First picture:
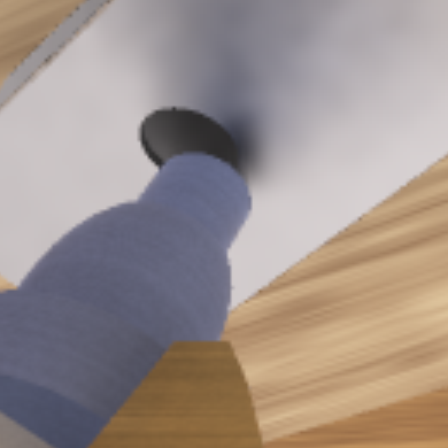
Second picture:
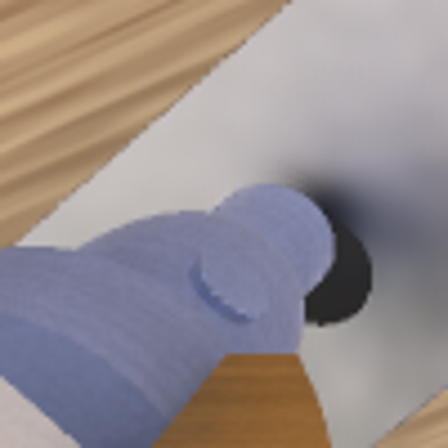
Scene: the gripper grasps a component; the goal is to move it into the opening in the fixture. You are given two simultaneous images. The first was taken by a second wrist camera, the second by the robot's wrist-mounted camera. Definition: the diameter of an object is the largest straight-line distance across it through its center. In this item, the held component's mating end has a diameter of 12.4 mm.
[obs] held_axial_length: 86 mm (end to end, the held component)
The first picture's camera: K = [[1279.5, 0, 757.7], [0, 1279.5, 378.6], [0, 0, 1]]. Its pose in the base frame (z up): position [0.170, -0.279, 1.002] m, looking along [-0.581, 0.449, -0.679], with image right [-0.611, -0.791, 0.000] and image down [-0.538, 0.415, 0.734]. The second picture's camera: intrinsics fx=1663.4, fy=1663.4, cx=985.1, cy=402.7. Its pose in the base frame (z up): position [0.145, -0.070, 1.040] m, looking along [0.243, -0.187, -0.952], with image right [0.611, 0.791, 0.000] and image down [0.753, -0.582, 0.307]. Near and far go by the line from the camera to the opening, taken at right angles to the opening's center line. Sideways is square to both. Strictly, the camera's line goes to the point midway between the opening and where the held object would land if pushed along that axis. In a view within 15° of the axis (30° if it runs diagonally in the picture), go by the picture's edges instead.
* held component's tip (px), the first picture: (205, 191)
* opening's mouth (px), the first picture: (189, 147)
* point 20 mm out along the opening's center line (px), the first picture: (140, 245)
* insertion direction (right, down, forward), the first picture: [0.00, -0.73, 0.68]
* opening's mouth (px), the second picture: (314, 270)
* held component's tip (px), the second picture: (277, 236)
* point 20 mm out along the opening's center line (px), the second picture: (236, 316)
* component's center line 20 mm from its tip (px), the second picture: (200, 307)
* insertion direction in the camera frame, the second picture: [0.00, -0.31, 0.95]
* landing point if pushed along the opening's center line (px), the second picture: (291, 229)
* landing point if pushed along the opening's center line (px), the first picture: (213, 173)
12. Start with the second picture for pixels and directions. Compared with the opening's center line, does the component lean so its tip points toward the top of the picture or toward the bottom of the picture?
up
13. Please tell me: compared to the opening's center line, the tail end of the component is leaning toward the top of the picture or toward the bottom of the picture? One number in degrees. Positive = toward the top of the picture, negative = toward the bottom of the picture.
-7
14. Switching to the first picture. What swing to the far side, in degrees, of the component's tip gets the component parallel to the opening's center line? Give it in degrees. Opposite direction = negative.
-6
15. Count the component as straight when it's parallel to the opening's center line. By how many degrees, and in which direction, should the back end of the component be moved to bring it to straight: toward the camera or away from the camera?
6°, away from the camera
